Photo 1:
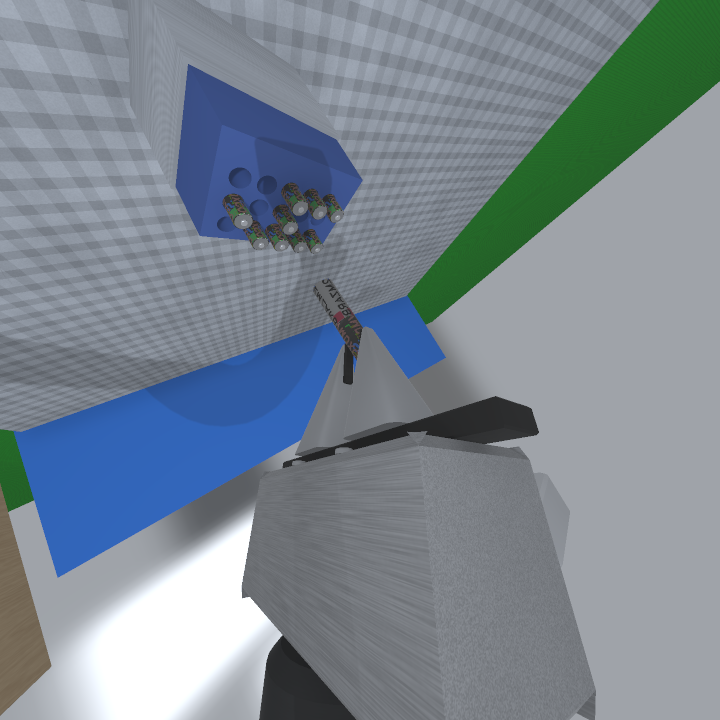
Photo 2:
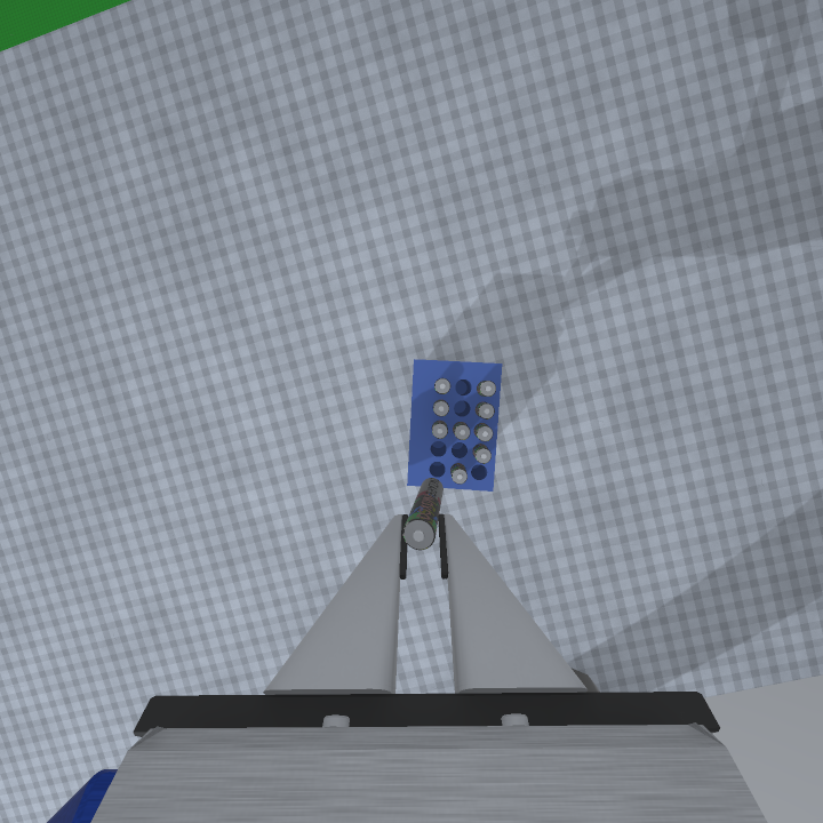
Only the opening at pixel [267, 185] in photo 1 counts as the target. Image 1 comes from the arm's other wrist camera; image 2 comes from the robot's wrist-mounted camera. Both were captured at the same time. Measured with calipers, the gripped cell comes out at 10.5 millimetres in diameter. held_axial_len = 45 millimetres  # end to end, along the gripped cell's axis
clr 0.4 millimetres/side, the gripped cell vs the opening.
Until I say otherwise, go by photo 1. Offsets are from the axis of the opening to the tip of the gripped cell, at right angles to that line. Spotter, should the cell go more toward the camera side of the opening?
No

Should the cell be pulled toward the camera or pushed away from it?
pushed

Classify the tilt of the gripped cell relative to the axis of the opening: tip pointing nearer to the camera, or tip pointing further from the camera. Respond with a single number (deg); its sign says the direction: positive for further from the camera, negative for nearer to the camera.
3.5

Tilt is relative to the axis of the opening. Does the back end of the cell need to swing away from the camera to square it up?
Yes

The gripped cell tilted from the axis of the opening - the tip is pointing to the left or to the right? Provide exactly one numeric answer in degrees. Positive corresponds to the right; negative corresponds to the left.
-3.1

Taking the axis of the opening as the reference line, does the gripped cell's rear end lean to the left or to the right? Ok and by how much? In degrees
3.1° right
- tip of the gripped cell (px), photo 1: [322, 285]
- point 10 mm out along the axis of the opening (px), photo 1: [275, 199]
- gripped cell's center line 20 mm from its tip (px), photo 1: [343, 318]
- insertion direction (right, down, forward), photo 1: [-0.49, -0.86, 0.16]
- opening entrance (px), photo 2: [438, 448]
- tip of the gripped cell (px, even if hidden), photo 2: [432, 488]
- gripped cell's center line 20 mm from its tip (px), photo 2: [427, 505]
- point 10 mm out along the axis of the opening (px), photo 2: [438, 452]
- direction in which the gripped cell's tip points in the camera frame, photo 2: [0.13, -0.06, 0.99]
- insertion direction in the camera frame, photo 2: [0.05, -0.06, 1.00]
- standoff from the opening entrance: 69.5 mm
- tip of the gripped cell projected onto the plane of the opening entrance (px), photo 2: [433, 455]
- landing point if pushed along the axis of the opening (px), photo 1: [261, 177]
